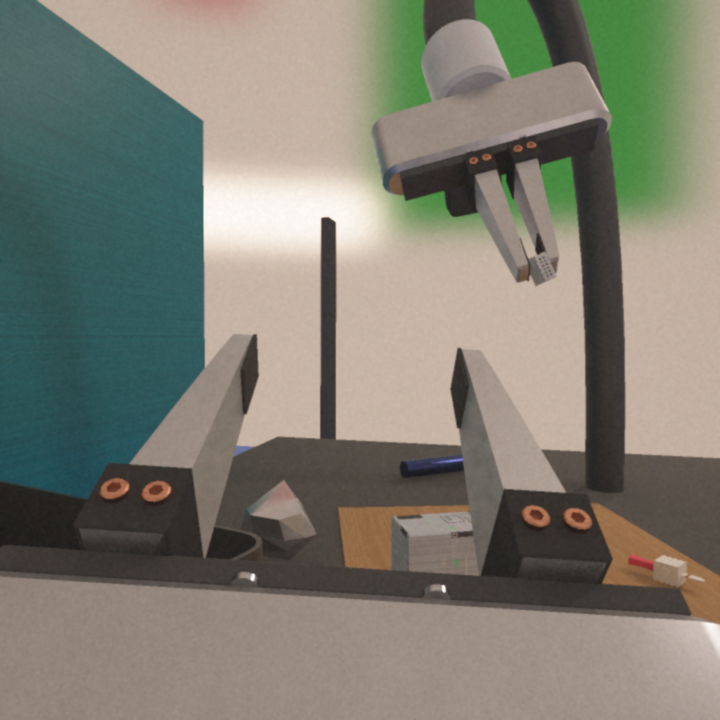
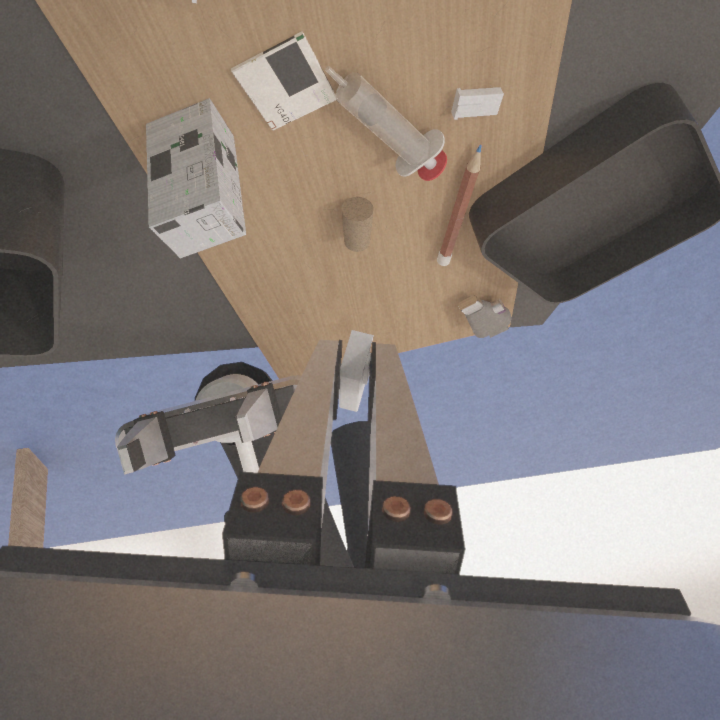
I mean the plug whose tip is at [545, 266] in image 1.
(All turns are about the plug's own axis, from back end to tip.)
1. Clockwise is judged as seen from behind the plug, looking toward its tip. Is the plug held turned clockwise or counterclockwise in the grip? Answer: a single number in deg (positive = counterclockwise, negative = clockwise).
-11

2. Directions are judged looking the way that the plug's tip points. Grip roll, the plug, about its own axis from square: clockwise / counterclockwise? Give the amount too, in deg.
11° clockwise

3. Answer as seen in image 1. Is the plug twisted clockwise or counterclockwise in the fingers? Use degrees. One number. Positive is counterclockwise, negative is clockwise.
11
